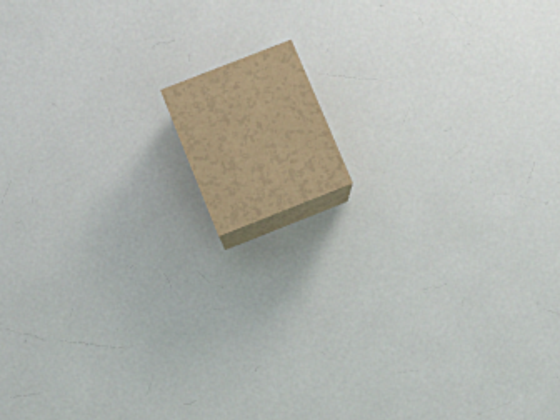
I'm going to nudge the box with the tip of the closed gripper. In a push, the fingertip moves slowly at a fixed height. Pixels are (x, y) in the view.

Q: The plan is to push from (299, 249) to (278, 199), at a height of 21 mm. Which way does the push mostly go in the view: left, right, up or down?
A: up

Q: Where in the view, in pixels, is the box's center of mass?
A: (257, 147)

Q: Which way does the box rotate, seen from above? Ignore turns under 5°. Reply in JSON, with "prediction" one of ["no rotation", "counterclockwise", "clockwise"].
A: {"prediction": "no rotation"}
